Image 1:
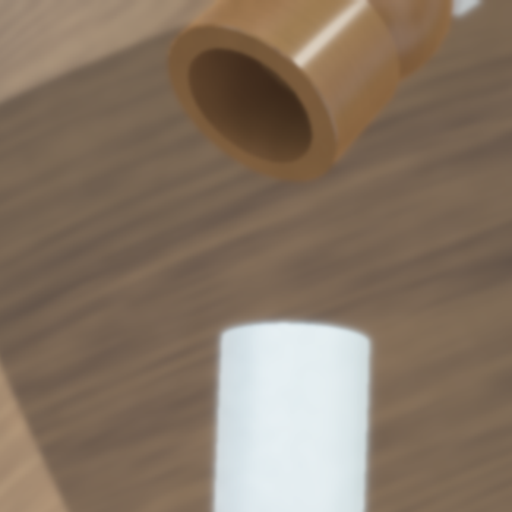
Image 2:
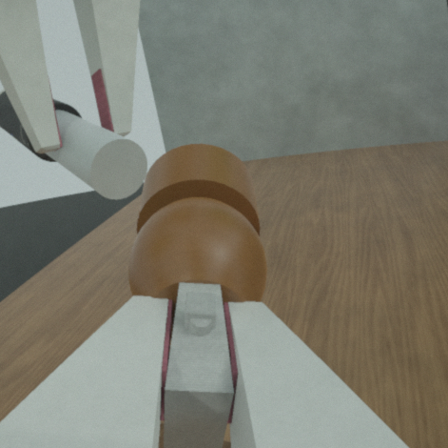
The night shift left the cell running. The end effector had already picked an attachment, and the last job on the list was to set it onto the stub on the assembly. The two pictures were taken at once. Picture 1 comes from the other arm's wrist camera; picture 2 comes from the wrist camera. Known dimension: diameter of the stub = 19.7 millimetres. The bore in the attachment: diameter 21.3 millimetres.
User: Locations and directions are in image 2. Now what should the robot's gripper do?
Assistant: Tilt the attachment's rear end 29° up in the image and 20° away from the camera, pivoting on its leading end. Move the attachment 5.5 mm down in the image and 5.5 mm towards the camera. Then guide it straight on.
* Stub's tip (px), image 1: (295, 339)
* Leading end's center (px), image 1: (248, 107)
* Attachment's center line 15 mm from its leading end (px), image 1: (305, 51)
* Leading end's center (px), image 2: (198, 192)
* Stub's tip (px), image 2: (119, 169)
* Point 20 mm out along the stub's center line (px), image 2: (148, 187)
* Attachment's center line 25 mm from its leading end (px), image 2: (198, 252)
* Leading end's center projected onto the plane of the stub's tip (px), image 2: (141, 161)
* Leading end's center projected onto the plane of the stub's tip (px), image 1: (237, 335)
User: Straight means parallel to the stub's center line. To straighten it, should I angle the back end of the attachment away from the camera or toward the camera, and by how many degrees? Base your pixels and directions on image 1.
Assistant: Toward the camera, 15 degrees
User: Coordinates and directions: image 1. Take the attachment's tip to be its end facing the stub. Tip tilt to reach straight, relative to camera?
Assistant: 15° away from the camera.
